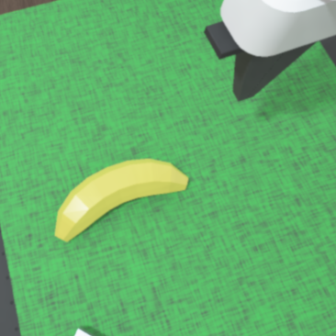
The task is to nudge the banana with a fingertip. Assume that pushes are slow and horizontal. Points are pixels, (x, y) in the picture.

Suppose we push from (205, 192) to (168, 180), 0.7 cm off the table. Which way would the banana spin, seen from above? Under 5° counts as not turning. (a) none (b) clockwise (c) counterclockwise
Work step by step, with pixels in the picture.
In the picture, it goes mostly left.
The center of mass is at (117, 190).
The push's line passes above the center of mass.
Pushing left, above the center of mass, turns it counterclockwise.
Answer: c
